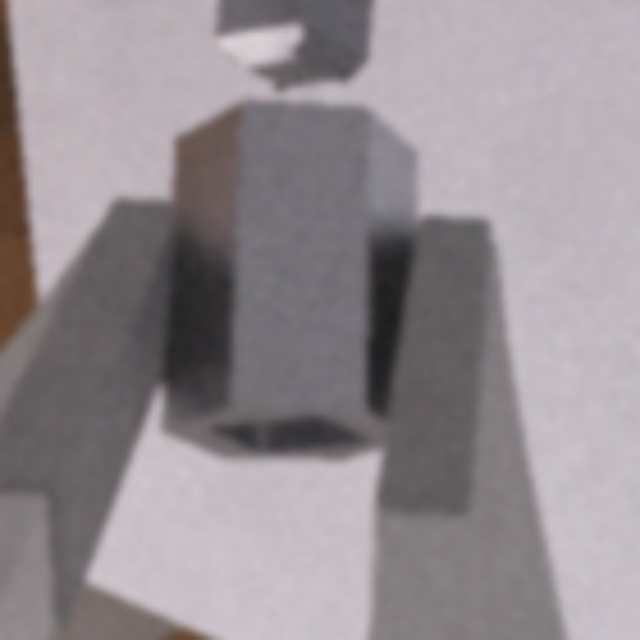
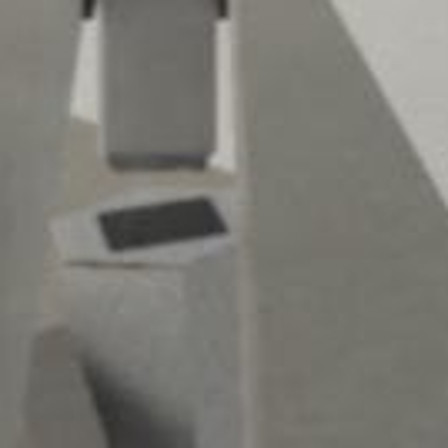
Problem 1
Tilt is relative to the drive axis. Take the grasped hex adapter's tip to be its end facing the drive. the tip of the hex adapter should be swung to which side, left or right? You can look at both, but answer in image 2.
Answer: right

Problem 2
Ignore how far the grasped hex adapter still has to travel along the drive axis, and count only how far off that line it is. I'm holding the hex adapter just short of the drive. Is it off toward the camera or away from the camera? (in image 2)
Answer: It's off away from the camera.

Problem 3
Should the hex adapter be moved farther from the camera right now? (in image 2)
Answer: No
